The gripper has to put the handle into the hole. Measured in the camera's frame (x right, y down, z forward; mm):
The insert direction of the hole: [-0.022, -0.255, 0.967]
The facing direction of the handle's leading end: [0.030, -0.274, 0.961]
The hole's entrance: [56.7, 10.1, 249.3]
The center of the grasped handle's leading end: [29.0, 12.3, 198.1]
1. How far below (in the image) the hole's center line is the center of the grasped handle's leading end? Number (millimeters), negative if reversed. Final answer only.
-11
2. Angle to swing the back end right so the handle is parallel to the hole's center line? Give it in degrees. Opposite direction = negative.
3
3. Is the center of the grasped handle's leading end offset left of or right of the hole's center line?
Left
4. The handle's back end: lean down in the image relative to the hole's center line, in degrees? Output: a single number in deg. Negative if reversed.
1
